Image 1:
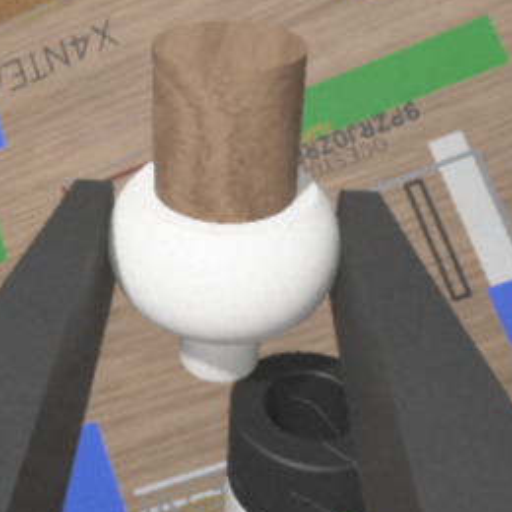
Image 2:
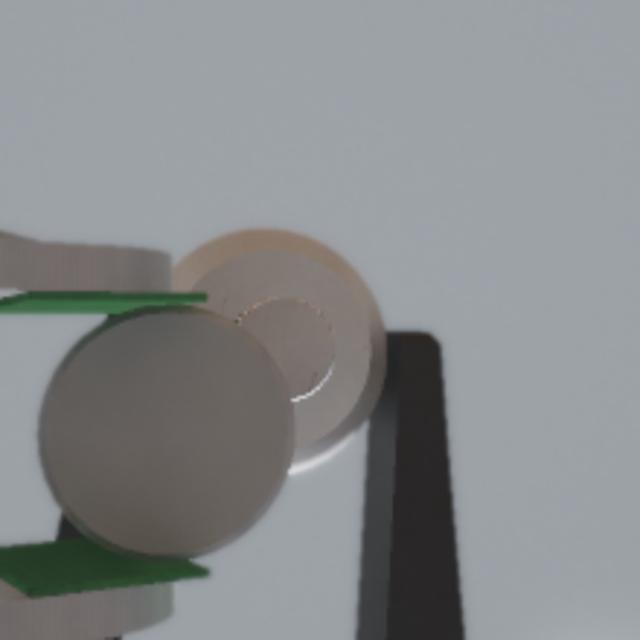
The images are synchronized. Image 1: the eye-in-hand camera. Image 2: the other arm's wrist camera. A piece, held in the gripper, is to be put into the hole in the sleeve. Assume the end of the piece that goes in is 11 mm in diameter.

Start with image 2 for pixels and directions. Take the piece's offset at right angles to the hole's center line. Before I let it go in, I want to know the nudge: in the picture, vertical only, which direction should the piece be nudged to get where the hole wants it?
Down

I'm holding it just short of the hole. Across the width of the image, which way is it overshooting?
To the right.

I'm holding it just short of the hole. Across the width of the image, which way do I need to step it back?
To the left.
